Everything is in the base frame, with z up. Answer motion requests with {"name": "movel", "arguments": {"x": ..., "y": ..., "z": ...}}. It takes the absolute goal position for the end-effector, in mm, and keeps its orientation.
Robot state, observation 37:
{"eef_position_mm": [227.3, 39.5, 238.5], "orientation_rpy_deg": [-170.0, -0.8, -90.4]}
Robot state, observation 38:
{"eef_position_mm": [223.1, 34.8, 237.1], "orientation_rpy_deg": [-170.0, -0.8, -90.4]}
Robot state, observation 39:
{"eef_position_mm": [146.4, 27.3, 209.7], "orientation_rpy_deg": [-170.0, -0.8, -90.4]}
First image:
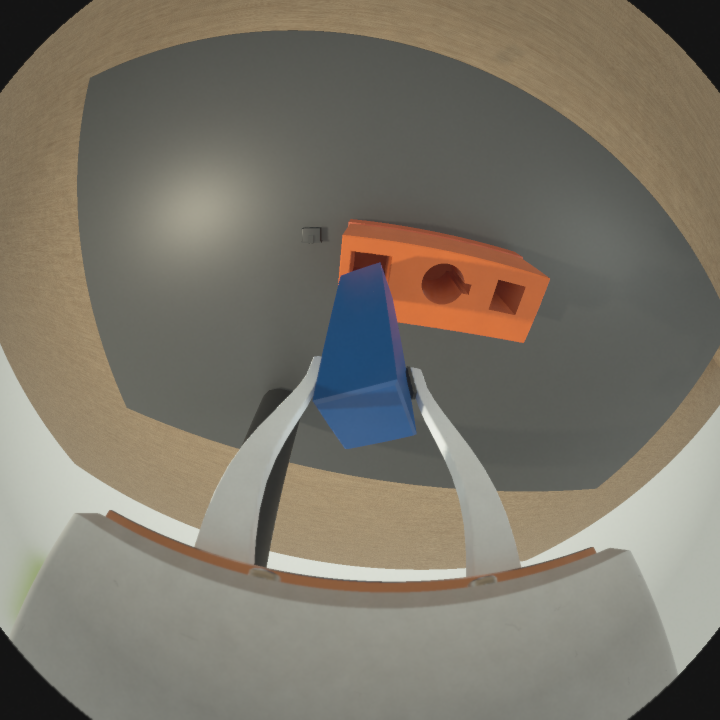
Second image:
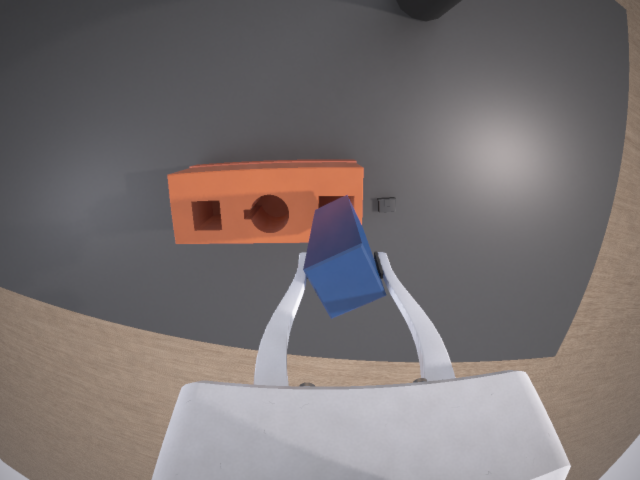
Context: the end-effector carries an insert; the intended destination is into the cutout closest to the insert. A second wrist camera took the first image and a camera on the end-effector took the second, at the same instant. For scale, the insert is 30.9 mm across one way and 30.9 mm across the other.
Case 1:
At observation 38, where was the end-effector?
[223.1, 34.8, 237.1]
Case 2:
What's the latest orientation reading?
[-170.0, -0.8, -90.4]
